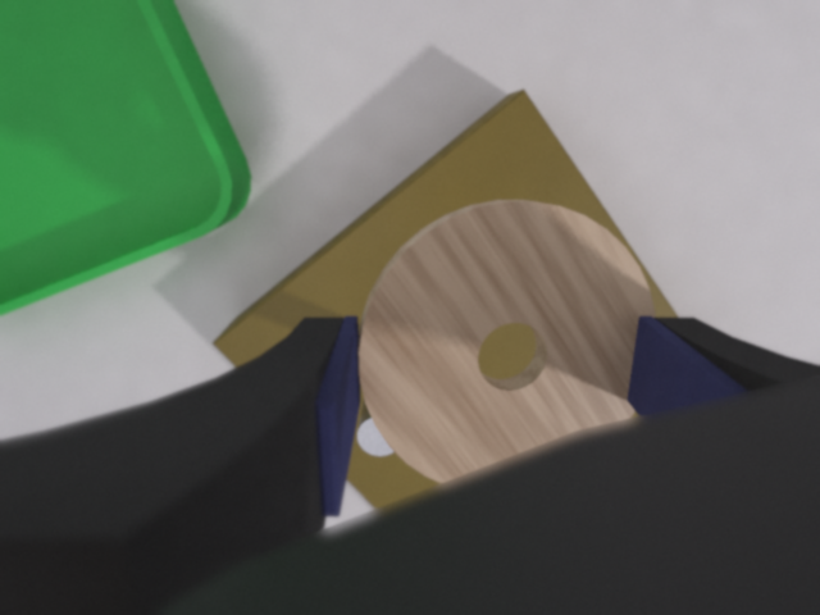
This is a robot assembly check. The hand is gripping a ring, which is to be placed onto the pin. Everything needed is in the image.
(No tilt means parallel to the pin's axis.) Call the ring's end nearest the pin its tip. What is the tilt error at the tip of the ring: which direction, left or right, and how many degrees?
Left, 8°
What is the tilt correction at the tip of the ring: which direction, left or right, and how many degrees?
Right, 8°
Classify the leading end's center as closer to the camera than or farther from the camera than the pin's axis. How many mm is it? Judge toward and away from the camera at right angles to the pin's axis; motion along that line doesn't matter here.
Closer, 18.6 mm
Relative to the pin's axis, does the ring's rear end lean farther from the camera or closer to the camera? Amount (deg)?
Closer, 3°
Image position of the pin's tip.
[379, 436]
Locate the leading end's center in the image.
[503, 347]
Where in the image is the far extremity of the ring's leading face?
[512, 474]
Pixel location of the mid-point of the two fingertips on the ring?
[495, 358]
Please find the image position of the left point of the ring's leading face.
[359, 368]
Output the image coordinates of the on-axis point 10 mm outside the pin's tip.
[376, 470]
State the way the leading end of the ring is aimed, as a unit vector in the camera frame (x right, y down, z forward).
[-0.13, -0.24, 0.96]
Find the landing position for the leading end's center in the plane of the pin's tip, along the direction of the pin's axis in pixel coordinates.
[495, 329]
